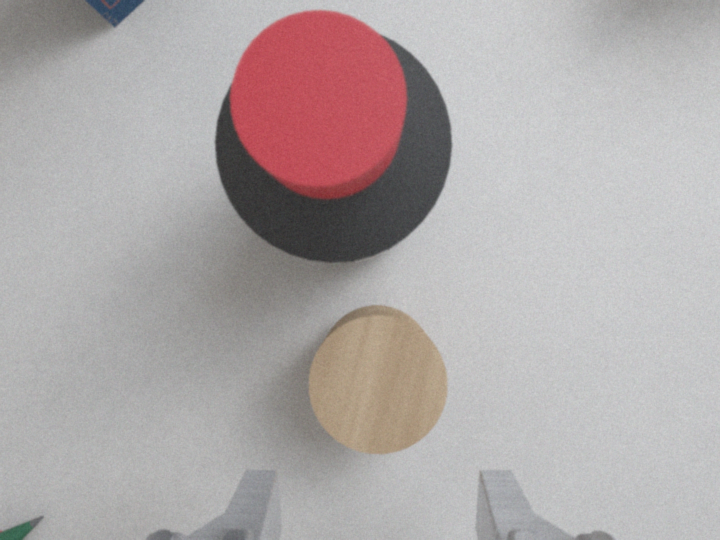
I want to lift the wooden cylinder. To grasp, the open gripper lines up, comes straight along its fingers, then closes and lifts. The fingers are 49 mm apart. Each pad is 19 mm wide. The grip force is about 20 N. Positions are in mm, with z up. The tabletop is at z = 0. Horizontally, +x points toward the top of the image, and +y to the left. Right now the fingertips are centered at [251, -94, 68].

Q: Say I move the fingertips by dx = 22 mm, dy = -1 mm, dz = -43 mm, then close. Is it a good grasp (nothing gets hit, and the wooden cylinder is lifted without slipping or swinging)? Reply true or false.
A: true

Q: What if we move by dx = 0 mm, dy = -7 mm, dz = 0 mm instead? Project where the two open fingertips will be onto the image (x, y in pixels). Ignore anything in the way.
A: [307, 500] and [504, 501]
